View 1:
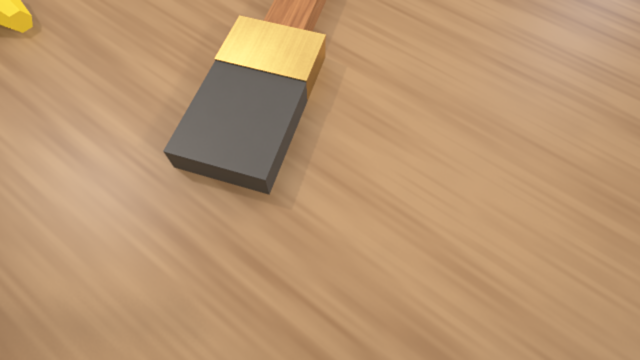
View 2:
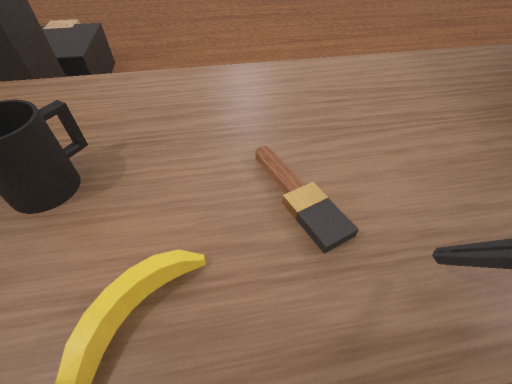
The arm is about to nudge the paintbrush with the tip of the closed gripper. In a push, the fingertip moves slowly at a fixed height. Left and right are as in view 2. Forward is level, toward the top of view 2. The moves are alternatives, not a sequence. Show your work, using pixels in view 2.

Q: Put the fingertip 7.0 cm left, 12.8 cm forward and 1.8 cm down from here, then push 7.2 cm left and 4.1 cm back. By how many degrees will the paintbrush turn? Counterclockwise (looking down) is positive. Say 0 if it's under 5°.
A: Center of mass: [300, 196]
Path: [322, 166] to [261, 192]
Looking along the push, its line passes 2.4 cm right of the center of mass.
Pushing on the right turns it counterclockwise.
Answer: 38

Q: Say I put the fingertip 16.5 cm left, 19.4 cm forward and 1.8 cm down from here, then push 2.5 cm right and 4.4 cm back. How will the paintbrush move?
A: Center of mass: [300, 196]
Path: [243, 132] to [263, 153]
The line of the push goes through the center of mass.
That leaves almost no lever to turn it.
Answer: It slides along with almost no turn.

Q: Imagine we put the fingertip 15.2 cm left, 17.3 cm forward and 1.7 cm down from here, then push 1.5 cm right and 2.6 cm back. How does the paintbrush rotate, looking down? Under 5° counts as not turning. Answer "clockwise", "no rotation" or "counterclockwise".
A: Center of mass: [300, 196]
Path: [252, 141] to [264, 154]
The line of the push goes through the center of mass.
That leaves almost no lever to turn it.
Answer: no rotation

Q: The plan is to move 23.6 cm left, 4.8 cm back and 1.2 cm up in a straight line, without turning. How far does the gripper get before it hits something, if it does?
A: Path of the gripper's tip: [435, 255] to [127, 309]
Height above the table: 2.6 cm to 3.7 cm
Nothing is in the way.
Answer: All the way
